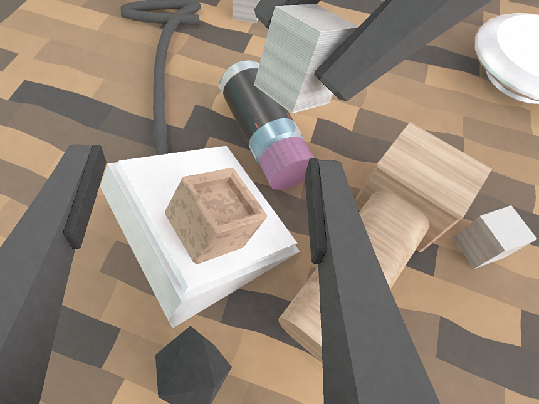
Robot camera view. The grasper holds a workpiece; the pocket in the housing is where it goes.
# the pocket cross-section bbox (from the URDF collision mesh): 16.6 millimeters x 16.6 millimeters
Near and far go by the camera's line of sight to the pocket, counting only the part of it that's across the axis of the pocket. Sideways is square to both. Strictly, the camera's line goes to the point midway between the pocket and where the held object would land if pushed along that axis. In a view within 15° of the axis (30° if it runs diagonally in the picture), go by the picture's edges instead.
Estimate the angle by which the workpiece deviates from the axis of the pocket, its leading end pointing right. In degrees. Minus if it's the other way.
13
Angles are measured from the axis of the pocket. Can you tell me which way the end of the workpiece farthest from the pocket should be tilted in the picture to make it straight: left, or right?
Right
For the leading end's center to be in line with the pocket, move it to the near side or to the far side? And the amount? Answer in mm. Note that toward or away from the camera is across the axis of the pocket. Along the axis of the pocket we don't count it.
0 mm
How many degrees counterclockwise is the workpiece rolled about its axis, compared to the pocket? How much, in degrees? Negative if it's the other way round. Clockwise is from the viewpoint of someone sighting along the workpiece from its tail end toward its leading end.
3
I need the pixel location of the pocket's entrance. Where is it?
[225, 197]
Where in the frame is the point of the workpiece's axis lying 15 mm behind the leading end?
[310, 39]
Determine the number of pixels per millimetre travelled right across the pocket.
3.0
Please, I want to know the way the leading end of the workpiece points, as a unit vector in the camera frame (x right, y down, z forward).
[-0.20, 0.75, 0.63]
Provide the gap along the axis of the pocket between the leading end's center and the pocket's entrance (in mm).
44 mm
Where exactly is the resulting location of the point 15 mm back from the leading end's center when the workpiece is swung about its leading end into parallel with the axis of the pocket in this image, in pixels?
[323, 45]
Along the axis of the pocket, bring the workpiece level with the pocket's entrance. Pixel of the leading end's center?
[224, 197]
